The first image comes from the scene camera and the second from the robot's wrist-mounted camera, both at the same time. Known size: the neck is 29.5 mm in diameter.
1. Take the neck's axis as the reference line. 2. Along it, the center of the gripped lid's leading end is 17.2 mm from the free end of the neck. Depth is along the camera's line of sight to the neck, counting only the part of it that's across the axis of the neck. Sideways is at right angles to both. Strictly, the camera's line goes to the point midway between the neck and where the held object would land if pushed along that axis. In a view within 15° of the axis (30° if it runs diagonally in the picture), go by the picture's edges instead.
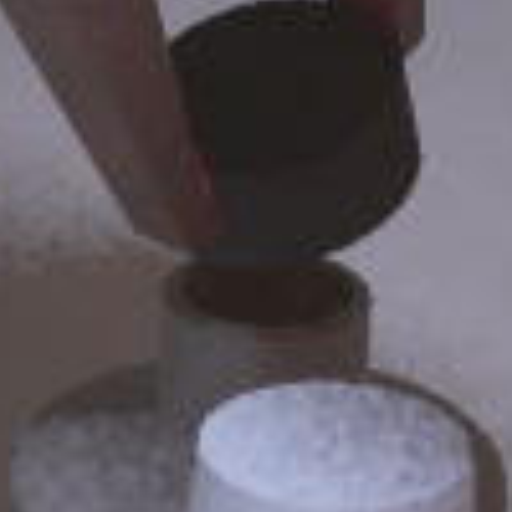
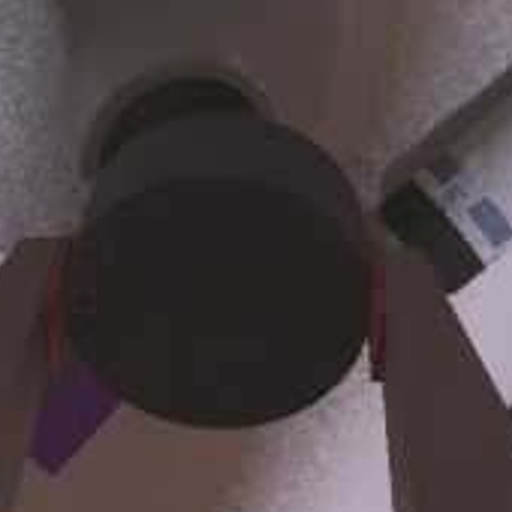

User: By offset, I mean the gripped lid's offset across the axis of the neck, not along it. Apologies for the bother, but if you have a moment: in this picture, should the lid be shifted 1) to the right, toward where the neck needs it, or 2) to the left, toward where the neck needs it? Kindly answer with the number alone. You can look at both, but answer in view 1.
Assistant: 2

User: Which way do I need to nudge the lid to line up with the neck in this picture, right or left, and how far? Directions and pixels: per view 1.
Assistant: Left, 2 mm

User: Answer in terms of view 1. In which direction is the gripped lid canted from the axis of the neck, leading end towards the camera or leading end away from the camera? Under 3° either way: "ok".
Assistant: away

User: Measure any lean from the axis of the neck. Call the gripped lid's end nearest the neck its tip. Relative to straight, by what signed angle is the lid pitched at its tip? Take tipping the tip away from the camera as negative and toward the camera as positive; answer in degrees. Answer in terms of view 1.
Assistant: -17°

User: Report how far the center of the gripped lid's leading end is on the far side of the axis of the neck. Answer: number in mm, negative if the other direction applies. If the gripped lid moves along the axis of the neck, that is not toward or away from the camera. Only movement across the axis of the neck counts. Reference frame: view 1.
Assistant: -2

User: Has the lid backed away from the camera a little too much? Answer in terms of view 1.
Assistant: No

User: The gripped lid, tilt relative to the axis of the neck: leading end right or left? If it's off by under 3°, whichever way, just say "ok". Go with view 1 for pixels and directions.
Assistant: right
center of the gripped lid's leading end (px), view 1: (288, 177)
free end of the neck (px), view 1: (266, 289)
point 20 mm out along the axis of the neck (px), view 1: (272, 152)
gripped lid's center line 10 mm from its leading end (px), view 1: (273, 118)
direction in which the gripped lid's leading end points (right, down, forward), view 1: [0.21, 0.61, 0.76]
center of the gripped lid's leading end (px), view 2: (224, 236)
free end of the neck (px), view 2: (184, 156)
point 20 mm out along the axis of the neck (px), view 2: (230, 228)
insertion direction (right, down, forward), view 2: [-0.35, -0.42, 0.83]
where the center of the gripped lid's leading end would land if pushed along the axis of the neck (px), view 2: (185, 175)
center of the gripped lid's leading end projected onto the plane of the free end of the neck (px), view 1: (283, 295)
